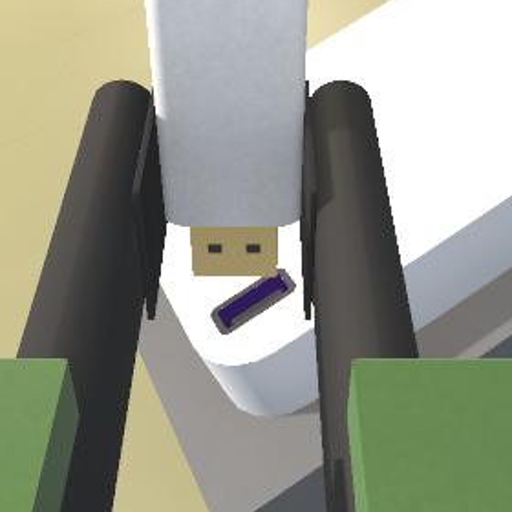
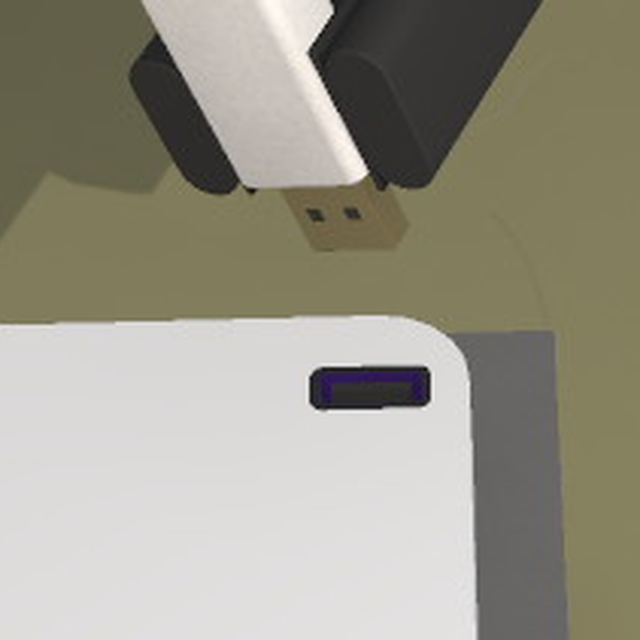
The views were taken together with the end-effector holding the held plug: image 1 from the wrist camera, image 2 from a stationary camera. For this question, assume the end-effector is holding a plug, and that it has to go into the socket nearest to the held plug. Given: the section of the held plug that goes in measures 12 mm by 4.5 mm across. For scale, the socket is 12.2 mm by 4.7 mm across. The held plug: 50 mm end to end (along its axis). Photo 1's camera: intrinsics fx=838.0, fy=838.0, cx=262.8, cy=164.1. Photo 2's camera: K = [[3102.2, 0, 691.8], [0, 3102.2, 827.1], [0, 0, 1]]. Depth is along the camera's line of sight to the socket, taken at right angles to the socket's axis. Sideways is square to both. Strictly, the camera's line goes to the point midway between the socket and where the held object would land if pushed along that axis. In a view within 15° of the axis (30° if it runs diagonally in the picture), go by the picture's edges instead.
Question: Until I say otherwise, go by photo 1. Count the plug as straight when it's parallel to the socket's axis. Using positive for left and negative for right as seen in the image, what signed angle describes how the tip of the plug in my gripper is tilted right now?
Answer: 20.6°

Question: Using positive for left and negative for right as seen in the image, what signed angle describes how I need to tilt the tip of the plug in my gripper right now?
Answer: -20.6°

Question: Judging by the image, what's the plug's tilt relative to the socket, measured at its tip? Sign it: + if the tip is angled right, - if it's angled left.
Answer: -20.6°

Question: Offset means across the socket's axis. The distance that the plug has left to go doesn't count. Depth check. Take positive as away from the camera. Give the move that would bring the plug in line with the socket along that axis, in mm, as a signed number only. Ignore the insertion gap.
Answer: +9.0

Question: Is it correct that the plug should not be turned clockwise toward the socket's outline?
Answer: Yes

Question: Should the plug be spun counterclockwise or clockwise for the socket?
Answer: Counterclockwise

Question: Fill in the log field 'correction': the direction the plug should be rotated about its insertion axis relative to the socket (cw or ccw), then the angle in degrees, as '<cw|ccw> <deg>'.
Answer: ccw 24.8
